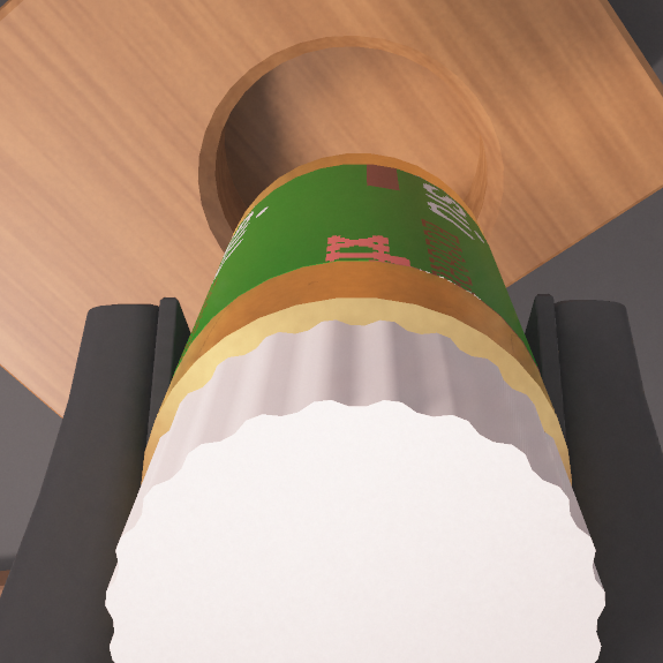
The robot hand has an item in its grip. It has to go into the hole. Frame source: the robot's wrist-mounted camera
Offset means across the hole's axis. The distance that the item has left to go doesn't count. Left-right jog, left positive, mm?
1.2 mm
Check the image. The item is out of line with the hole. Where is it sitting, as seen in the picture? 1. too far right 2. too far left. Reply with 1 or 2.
1
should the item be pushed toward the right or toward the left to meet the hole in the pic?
toward the left
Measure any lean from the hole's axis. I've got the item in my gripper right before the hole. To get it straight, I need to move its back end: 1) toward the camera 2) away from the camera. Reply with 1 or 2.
2
